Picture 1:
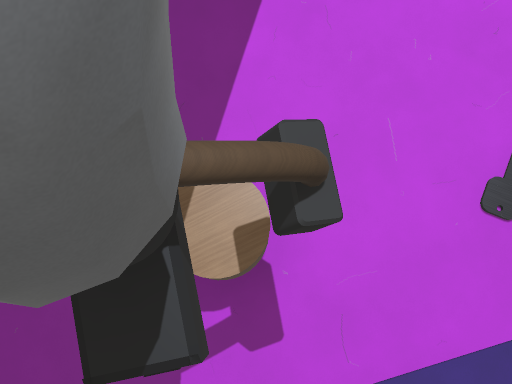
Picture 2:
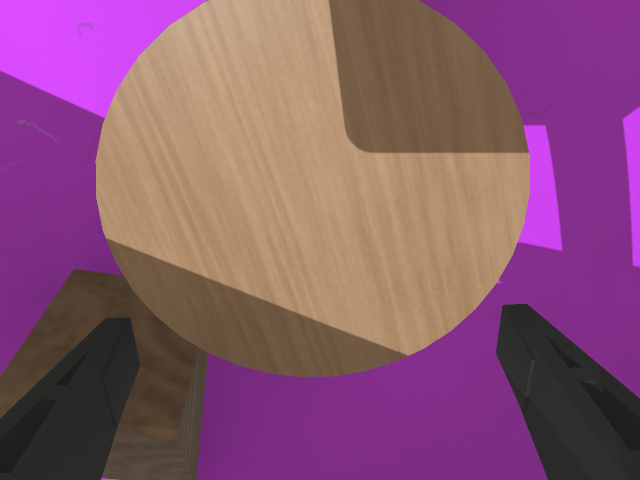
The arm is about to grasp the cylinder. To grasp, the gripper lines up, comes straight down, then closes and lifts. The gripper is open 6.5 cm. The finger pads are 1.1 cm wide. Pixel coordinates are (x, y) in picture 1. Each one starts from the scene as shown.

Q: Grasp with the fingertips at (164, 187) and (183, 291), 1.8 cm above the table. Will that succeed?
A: No.

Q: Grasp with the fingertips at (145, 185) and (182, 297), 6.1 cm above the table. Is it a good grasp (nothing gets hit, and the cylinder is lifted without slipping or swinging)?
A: No
